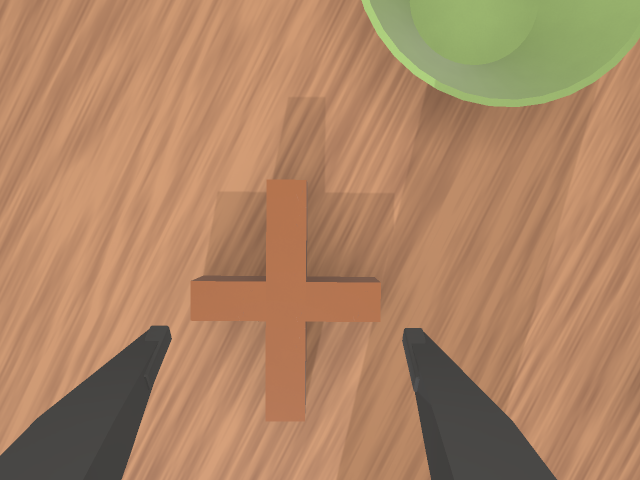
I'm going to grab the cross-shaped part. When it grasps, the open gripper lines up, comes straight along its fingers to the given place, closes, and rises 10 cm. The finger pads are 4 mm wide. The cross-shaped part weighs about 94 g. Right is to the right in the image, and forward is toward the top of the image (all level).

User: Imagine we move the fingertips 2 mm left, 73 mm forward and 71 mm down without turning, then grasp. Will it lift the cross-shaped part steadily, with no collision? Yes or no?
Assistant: No
